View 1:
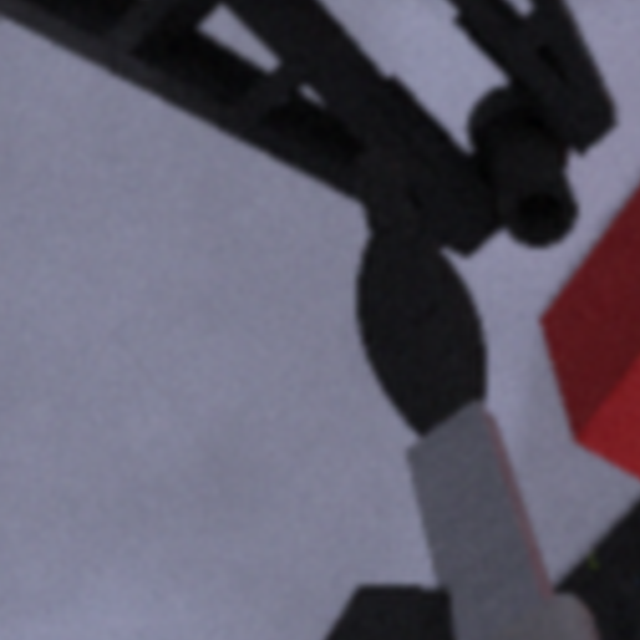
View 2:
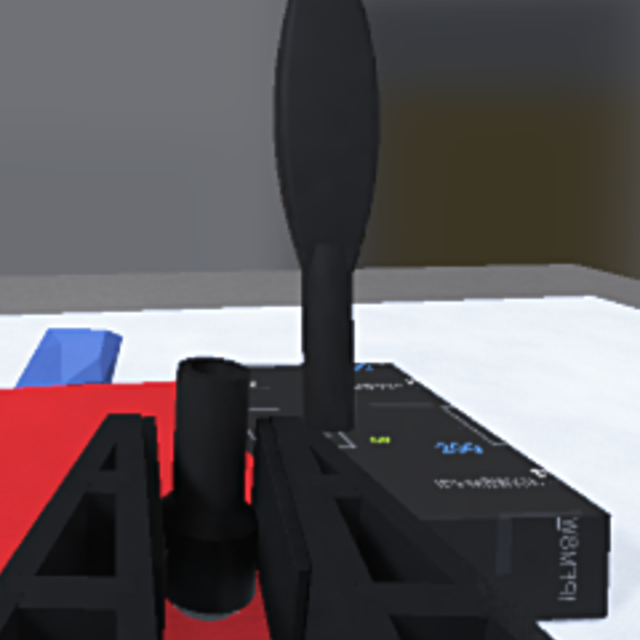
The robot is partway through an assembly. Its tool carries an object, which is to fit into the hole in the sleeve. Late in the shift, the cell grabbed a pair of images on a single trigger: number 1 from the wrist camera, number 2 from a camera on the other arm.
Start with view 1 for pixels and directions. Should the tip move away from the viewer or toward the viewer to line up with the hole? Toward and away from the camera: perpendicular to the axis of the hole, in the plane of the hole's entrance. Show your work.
View 1: tip at [374, 167], hole at [539, 213]
View 2: tip at [329, 425], hole at [213, 367]
Let g be the gap along the axis, d the offset away from view 1's camera, and s the offset to the right in view 1
s ≈ -14.6 mm
In view 1 it looks -8.4 mm out along the axis: 0.44 g + 0.89 d + 0.1 s = -8.4
In view 2 it looks -3.7 mm out along the axis: 0.95 g + 0.28 d + 0.13 s = -3.7
Solving: g = 0.5 mm, d = -8.0 mm
Final answer: Away
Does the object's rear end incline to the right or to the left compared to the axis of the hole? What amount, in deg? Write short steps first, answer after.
Tip at [374, 167]
50 mm back along its center line: [477, 527]
If it were straight, that would be at [395, 484]
The difference has a component of 70.6 px to the right
At about 15.83 px/mm, that's 70.6 / 15.83 = 4.5 mm
Its rear end leans asin(4.5 / 50) = 5° that way, so its tip points to the left
Final answer: Right, 5 degrees
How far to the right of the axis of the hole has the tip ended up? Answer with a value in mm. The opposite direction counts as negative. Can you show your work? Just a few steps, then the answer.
Tip at [374, 167], hole at [539, 213]
Gap along the axis ≈ 0.4 mm
Pushed straight in, it lands at [374, 165]
Its miss has a component of 153.1 px to the left
Scale that way ≈ 10.5 px/mm
Offset = 153.1 / 10.5 = 14.6 mm
Final answer: -14.6
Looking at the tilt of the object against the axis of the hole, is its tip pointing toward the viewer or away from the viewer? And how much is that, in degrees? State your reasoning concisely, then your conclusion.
If it were straight, the object would be seen about 23° from end-on
It's seen about 28° from end-on
Its rear end leans 28 - 23 = 5° away from the viewer, so its tip points toward the viewer
Final answer: Toward, 5 degrees
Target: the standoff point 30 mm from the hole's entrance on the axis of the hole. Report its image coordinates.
[591, 380]
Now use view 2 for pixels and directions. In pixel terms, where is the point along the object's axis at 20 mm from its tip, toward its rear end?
[325, 186]
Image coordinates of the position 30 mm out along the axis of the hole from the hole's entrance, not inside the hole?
[226, 75]
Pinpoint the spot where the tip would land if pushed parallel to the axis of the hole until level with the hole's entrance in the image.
[328, 430]
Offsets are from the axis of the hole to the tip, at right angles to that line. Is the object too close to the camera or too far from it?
Too close
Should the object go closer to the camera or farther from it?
Farther
